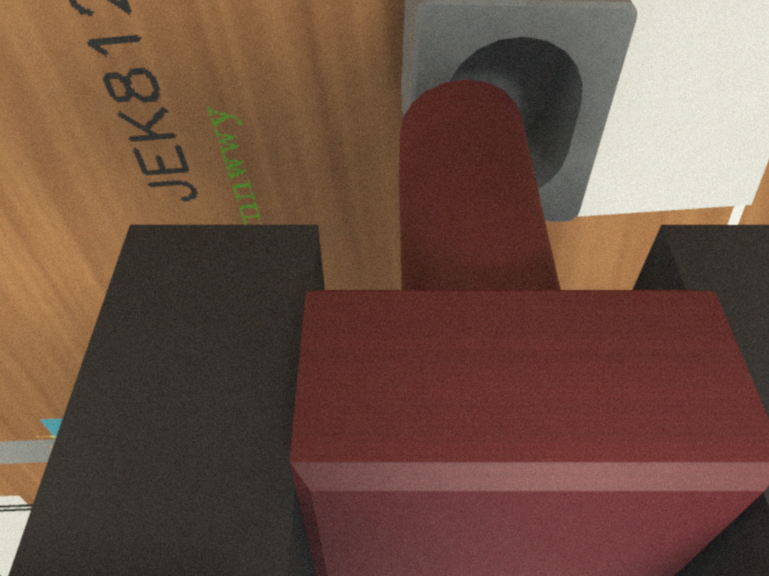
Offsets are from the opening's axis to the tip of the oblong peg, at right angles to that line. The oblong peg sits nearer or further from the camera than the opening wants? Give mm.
Nearer, 1.7 mm.
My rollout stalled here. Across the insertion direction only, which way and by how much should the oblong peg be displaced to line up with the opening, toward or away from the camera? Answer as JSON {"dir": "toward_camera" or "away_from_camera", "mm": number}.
{"dir": "away_from_camera", "mm": 1.7}
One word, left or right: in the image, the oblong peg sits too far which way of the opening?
left
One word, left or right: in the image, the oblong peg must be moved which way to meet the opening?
right
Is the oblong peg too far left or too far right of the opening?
left
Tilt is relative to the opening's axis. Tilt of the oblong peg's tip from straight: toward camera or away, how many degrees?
Toward, 4°
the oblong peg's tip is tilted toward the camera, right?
yes
